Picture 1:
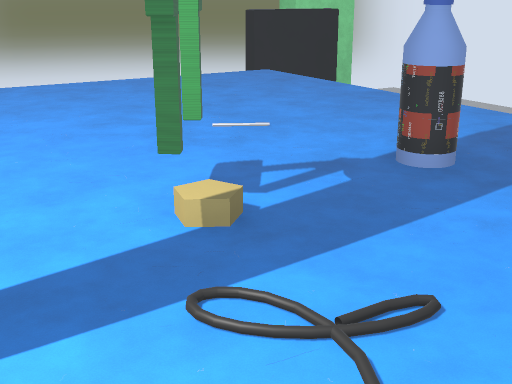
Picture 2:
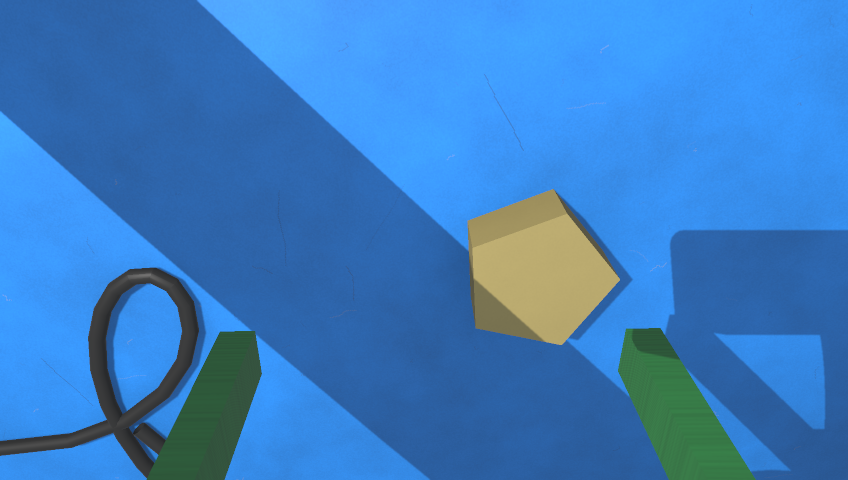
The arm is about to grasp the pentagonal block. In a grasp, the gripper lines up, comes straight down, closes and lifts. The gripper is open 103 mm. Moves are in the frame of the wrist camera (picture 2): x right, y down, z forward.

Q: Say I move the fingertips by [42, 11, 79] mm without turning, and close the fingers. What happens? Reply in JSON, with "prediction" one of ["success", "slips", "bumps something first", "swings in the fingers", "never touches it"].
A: {"prediction": "slips"}

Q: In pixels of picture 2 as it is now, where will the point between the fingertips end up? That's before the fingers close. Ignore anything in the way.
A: [534, 341]
